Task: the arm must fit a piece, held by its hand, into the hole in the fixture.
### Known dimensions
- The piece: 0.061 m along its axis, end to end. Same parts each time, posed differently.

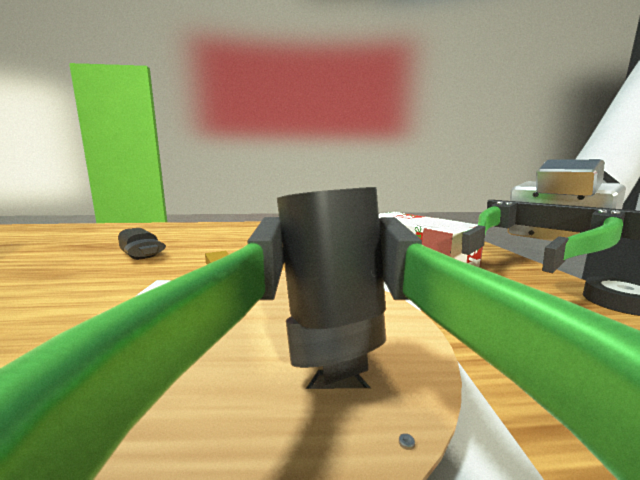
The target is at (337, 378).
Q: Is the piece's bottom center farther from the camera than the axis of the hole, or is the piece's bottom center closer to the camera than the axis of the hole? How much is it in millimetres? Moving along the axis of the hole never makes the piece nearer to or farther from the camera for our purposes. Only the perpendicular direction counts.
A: farther, 1.5 mm

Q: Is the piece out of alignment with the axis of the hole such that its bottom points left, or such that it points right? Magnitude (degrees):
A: right, 7 degrees

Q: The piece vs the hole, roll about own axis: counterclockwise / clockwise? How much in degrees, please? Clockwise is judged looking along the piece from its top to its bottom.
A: counterclockwise, 22 degrees

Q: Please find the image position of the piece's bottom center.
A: (343, 373)

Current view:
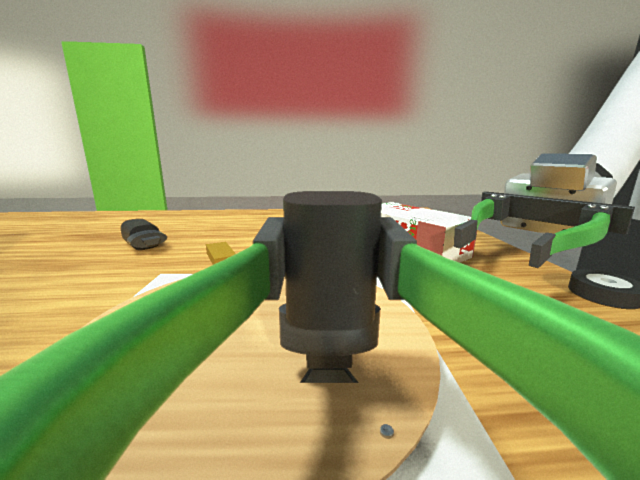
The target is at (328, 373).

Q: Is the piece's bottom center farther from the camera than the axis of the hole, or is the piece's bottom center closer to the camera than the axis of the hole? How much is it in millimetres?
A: 0.0 mm

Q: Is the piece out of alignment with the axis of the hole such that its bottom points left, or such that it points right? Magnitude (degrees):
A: 0 degrees

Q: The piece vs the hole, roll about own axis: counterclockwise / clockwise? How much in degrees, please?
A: 0 degrees

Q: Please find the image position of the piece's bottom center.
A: (328, 362)

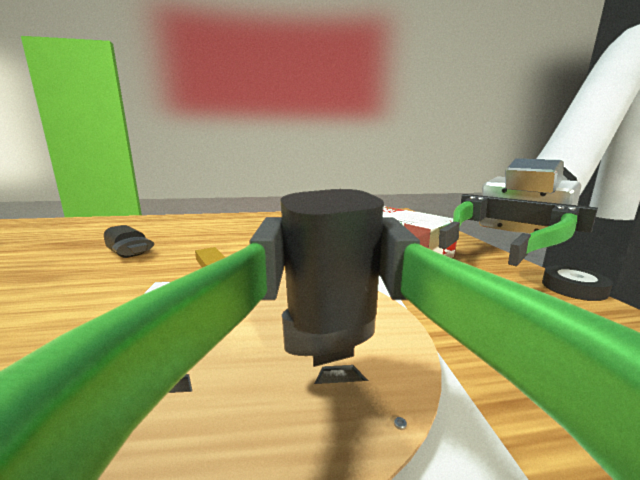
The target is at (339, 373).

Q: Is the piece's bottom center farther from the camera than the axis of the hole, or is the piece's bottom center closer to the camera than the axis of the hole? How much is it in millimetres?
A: closer, 2.6 mm

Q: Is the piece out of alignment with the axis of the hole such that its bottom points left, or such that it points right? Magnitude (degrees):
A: right, 1 degree

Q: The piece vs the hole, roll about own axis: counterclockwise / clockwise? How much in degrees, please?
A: counterclockwise, 13 degrees

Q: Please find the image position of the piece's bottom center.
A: (331, 356)

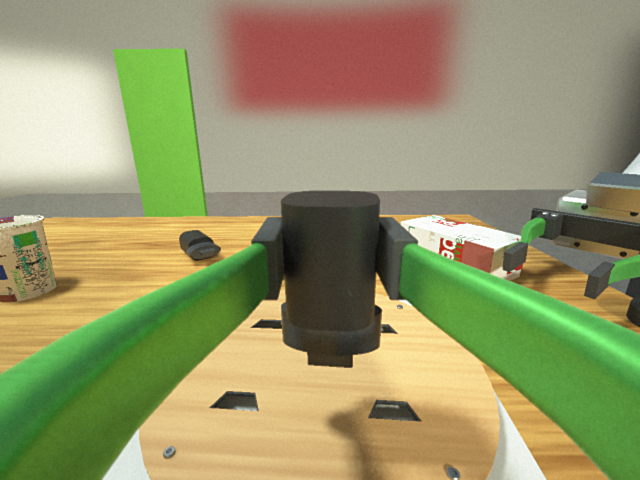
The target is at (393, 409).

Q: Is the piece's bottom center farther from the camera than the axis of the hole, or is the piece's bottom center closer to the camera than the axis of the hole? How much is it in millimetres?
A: closer, 8.5 mm

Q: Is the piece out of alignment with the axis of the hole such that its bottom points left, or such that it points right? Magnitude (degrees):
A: 0 degrees

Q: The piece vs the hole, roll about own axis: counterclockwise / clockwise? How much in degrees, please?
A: clockwise, 1 degree

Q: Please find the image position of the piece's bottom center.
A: (330, 361)

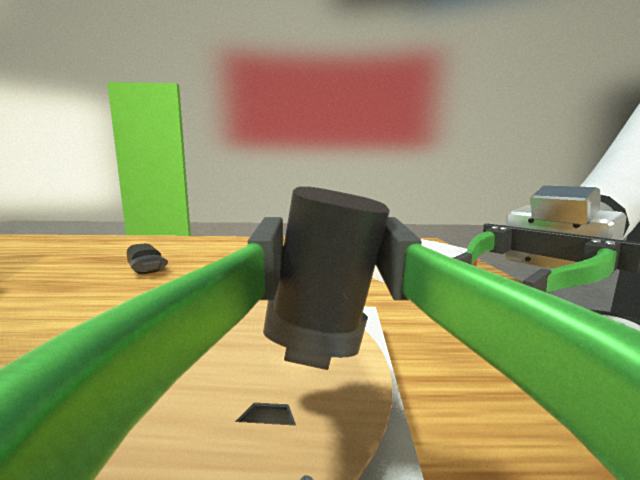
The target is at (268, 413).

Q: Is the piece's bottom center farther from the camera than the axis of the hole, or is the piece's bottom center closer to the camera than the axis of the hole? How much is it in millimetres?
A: farther, 6.1 mm

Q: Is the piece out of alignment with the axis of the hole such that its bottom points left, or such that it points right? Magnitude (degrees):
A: left, 9 degrees

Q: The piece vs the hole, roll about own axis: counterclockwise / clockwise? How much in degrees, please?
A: clockwise, 1 degree

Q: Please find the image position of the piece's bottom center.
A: (306, 360)

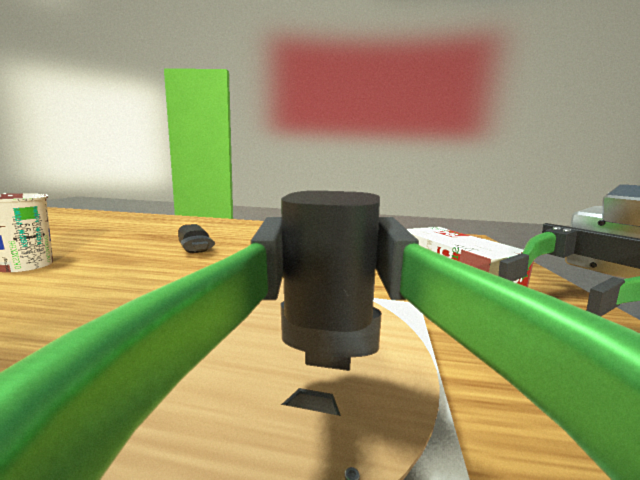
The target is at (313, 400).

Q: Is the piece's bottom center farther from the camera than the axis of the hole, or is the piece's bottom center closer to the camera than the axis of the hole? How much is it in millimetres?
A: farther, 5.7 mm

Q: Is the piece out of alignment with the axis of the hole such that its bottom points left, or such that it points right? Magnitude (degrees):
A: right, 2 degrees

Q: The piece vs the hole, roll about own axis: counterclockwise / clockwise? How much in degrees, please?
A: 0 degrees

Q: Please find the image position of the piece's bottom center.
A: (328, 362)
